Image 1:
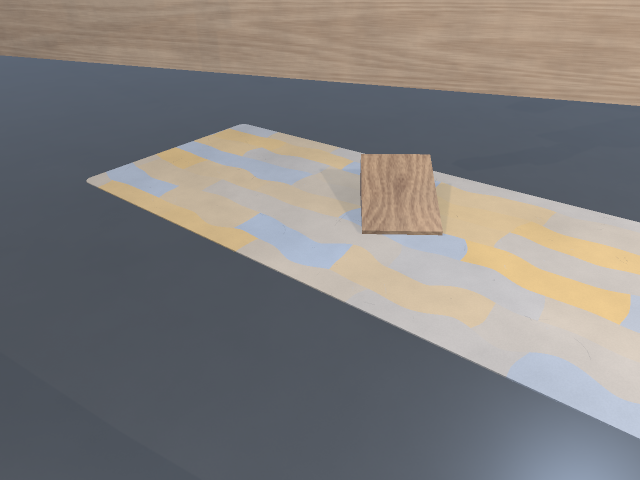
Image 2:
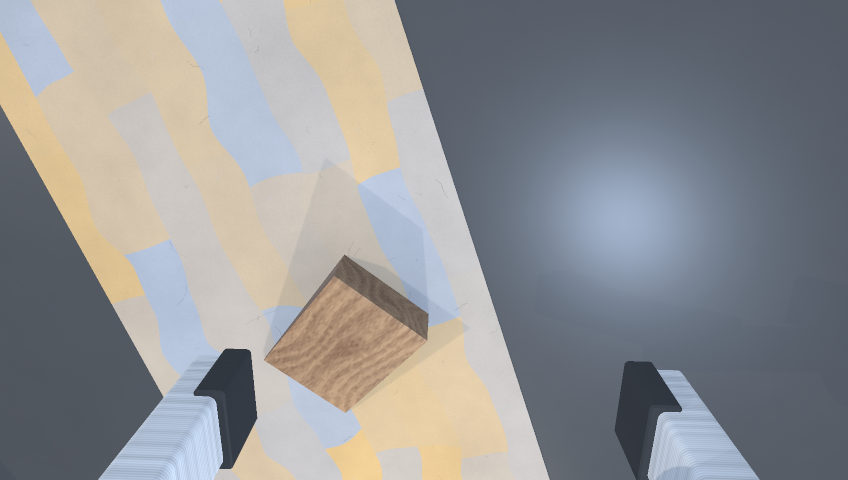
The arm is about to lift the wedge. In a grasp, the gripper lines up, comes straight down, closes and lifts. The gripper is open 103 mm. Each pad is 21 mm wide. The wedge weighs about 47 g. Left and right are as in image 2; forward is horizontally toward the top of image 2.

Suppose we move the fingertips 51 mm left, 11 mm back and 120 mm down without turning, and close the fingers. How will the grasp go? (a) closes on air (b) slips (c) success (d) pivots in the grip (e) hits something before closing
b

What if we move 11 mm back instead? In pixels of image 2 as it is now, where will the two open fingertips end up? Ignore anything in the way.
[258, 416] and [614, 428]

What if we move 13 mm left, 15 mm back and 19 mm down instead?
[238, 390] and [556, 400]

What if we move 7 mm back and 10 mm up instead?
[244, 429] and [625, 442]

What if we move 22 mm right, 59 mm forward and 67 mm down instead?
[358, 140] and [645, 146]

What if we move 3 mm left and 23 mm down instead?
[268, 344] and [588, 354]

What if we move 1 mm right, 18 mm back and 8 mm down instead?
[273, 420] and [608, 432]

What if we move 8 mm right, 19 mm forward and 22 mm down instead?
[295, 292] and [629, 301]

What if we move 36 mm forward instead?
[241, 268] and [634, 278]
